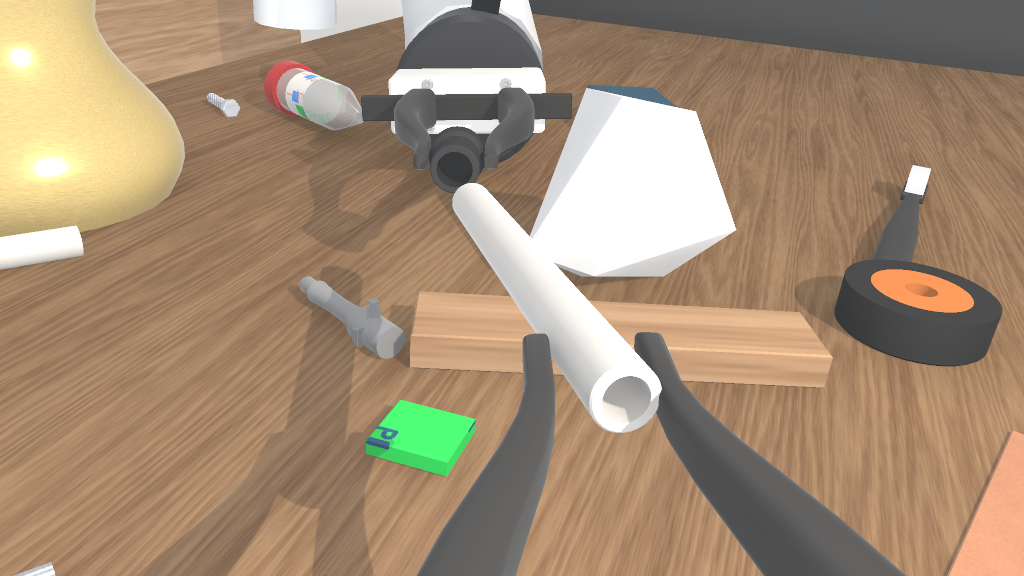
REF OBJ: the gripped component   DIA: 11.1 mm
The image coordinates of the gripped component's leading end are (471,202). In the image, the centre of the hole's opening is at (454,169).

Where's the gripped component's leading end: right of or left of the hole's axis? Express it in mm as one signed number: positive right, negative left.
6.1
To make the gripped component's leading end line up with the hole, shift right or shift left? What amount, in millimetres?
left, 6.1 mm
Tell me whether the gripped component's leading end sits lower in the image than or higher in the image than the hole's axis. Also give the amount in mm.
lower, 2.8 mm
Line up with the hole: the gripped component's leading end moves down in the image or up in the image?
up
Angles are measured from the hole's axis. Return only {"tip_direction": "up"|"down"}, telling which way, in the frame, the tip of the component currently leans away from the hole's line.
{"tip_direction": "down"}
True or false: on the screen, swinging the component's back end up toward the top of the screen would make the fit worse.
True
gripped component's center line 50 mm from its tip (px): (510,251)
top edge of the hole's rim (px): (454,151)
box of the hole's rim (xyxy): [436, 151, 472, 187]
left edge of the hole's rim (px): (436,169)
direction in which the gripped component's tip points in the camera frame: [-0.22, -0.32, 0.92]
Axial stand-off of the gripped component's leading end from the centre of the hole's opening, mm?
Unclear when looking along the axis: about 20 to 48 mm. A side view would help.
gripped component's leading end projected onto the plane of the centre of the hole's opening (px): (474,178)
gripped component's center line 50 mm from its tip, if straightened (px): (464,263)
